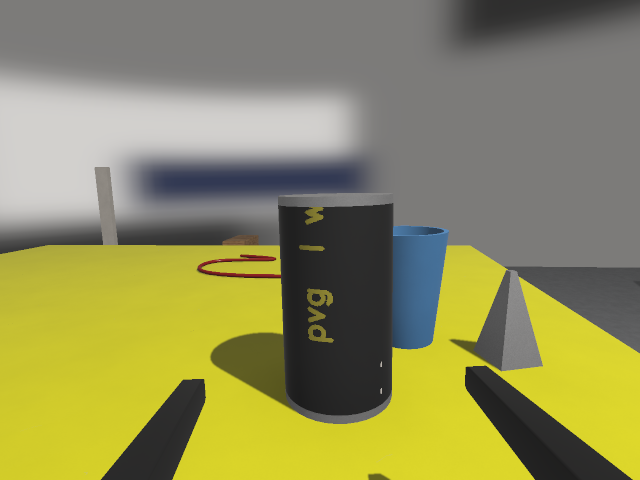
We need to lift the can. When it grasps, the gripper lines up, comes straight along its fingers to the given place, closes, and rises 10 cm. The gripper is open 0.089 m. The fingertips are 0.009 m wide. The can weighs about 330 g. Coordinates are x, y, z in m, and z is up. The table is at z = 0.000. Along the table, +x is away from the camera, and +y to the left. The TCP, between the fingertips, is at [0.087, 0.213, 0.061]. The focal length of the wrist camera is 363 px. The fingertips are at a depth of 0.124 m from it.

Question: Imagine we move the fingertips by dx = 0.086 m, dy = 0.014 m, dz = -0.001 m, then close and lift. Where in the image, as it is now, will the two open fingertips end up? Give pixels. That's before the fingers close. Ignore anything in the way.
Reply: [228, 307] and [383, 301]

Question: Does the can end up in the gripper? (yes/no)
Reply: no
